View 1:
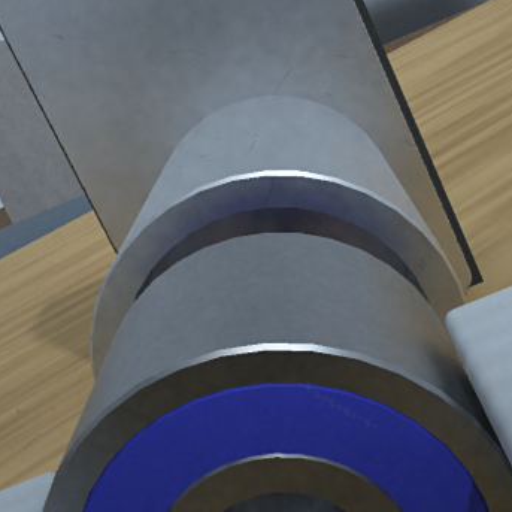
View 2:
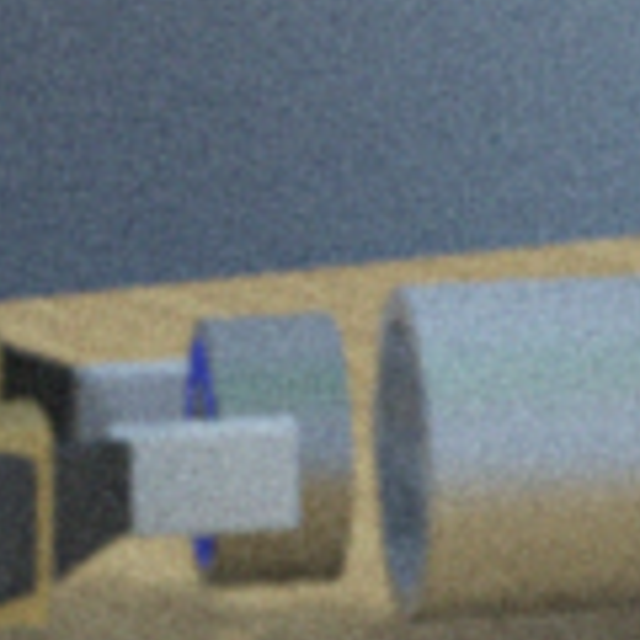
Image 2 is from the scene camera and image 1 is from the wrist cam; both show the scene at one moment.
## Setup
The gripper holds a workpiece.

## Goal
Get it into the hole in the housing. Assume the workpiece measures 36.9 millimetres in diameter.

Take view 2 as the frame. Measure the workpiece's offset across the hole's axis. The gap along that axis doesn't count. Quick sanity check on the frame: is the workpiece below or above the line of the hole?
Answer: Above
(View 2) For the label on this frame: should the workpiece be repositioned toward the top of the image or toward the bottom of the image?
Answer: Bottom
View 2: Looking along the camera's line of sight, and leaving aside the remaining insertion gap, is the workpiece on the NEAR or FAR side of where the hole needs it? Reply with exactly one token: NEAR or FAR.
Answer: NEAR
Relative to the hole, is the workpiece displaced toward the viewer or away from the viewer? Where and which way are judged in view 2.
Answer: Toward the viewer
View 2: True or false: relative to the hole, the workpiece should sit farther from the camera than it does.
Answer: True
